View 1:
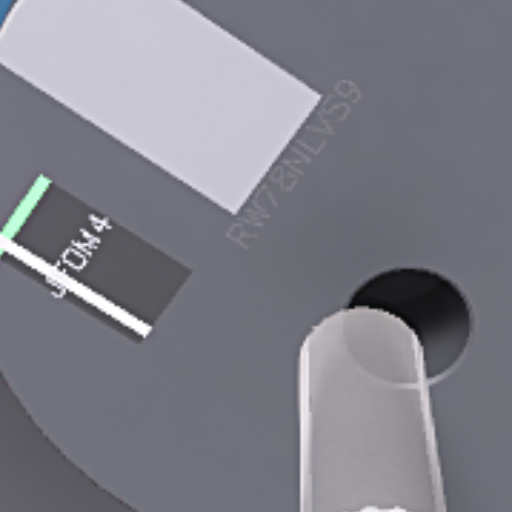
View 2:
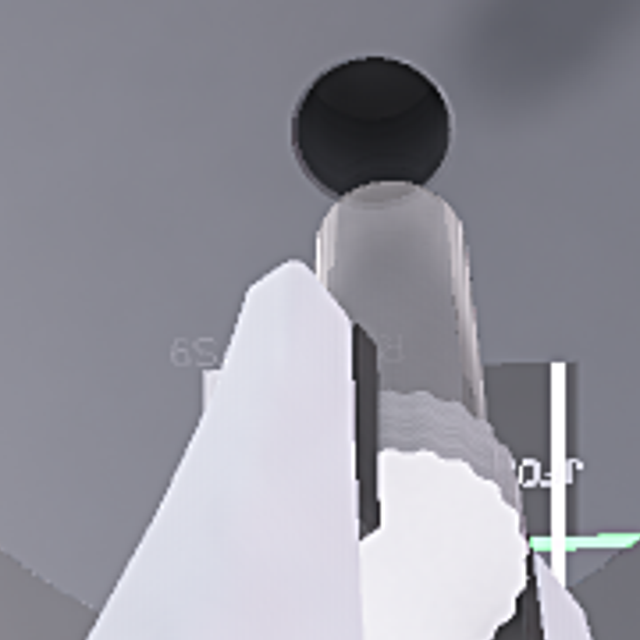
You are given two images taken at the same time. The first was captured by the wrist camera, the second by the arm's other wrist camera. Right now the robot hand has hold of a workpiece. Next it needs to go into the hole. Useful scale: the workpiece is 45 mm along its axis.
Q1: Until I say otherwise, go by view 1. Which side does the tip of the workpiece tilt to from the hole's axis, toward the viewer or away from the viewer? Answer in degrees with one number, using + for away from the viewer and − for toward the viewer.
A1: 0.0
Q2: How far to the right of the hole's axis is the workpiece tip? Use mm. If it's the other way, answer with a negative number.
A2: -4.6
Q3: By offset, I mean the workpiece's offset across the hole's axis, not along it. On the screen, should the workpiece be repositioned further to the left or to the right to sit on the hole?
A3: It should be repositioned further to the right.
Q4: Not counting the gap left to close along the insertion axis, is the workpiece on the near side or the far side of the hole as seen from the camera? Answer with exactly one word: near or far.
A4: near
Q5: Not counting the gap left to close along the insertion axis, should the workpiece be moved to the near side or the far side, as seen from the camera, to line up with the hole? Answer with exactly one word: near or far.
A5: far
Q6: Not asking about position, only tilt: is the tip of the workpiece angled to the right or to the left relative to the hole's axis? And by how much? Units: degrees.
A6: 0.0 deg
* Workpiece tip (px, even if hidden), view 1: (361, 359)
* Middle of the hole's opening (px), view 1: (406, 329)
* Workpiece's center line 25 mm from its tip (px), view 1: (372, 499)
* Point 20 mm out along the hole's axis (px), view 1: (419, 427)
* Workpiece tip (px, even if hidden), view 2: (390, 246)
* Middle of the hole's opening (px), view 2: (373, 132)
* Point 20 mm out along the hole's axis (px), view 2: (376, 230)
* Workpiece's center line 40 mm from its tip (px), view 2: (402, 515)
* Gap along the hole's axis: 10.8 mm
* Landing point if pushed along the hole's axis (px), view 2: (388, 192)
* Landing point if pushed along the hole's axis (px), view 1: (357, 309)
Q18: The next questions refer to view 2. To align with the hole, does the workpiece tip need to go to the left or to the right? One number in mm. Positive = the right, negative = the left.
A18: -1.0
